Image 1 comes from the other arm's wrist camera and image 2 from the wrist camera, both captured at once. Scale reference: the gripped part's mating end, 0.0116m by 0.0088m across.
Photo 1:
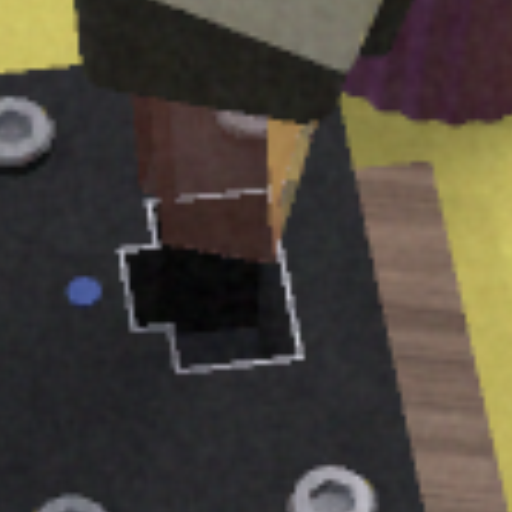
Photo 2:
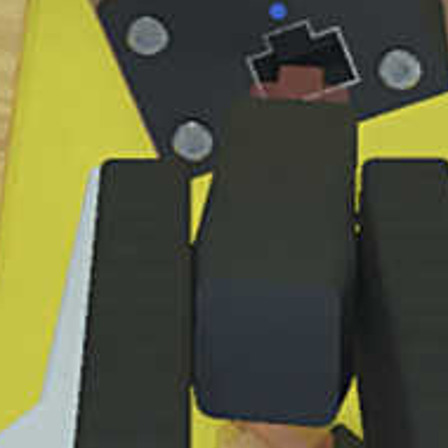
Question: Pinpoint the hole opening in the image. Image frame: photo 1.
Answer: (223, 279)
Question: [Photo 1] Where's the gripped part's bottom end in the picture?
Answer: (242, 178)
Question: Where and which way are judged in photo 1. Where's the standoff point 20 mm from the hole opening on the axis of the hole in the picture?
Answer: (235, 79)
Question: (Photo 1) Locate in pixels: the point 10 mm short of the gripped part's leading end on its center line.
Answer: (236, 70)
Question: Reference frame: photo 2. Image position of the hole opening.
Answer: (303, 69)
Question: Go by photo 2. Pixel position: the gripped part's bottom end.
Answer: (300, 110)
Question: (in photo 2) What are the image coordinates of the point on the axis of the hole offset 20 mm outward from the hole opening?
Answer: (293, 140)
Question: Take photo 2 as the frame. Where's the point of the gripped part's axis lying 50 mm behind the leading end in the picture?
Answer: (269, 329)
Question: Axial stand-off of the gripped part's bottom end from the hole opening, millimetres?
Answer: 10 mm
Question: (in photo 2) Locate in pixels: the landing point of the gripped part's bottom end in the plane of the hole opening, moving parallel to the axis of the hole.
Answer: (305, 74)
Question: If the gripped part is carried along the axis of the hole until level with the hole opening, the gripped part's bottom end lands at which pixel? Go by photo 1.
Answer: (235, 278)
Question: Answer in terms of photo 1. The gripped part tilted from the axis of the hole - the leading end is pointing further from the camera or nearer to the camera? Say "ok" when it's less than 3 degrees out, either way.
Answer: ok
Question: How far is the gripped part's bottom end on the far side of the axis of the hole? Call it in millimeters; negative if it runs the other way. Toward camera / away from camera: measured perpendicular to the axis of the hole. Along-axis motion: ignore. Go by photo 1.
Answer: 0
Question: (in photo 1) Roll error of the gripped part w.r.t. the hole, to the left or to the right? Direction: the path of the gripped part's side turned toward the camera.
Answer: left
